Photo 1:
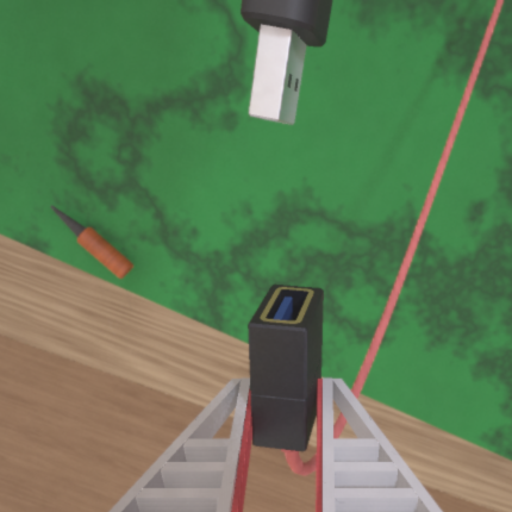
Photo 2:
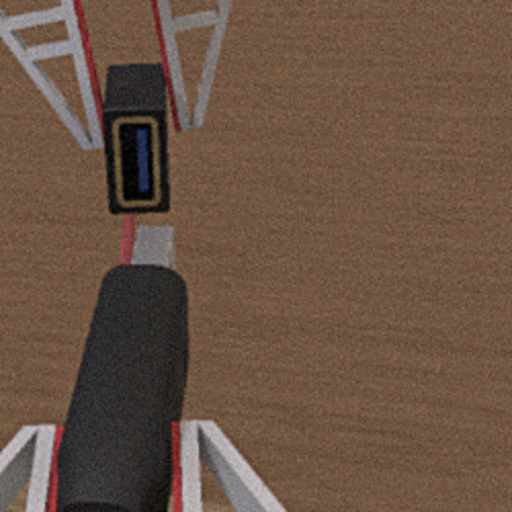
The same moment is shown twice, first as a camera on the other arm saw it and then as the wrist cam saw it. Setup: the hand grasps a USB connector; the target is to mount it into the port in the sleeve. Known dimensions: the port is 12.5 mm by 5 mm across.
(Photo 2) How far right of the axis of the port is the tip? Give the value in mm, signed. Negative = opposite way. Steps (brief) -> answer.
Tip at (158, 263), port at (137, 162)
Gap along the axis ≈ 28.7 mm
Pushed straight in, it lands at (157, 181)
Its miss has a component of 20.4 px right
Scale that way ≈ 6.5 px/mm
Offset = 20.4 / 6.5 = 3.1 mm
So: 3.1

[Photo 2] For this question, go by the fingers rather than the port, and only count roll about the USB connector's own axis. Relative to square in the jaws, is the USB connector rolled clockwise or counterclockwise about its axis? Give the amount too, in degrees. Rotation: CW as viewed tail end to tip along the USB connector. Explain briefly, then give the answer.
Across its tip, its midline runs from (141, 262) to (175, 263)
Square in the fingers, that would run from (141, 262) to (175, 263)
So it's rolled about 0°
So: 0 degrees

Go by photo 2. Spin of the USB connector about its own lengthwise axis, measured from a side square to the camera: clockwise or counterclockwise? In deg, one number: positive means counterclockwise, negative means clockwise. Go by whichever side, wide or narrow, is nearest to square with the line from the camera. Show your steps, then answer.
Across its tip, its midline runs from (141, 262) to (175, 263)
Square to the camera, that would run from (141, 259) to (175, 266)
So it's rolled about 11° counterclockwise
So: 11

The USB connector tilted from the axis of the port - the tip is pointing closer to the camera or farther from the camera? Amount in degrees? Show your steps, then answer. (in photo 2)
If it were straight, the USB connector would be seen about 26° from end-on
It's seen about 37° from end-on
Its tail end leans 37 - 26 = 11° farther from the camera, so its tip points closer to the camera
So: Closer, 11 degrees

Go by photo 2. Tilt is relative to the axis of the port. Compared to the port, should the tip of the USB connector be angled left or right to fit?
Left.

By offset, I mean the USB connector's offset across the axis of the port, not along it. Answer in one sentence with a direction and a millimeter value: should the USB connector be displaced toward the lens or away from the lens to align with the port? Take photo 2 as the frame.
It should be displaced 3.0 mm toward the lens.

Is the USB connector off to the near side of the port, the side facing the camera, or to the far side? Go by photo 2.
far
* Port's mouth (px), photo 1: (288, 304)
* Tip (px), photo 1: (272, 120)
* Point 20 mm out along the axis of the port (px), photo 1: (287, 184)
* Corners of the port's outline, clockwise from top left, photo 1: (281, 288), (309, 291), (295, 321), (264, 318)
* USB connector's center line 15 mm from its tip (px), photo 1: (288, 10)
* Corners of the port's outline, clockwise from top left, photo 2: (118, 123), (151, 122), (155, 200), (122, 201)
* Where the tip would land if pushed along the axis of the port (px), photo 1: (275, 295)

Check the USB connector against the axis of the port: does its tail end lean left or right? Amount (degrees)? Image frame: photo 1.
Right, 10 degrees

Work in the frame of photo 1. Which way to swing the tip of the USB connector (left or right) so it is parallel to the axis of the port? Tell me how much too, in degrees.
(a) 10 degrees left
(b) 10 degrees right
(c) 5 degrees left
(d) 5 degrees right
b
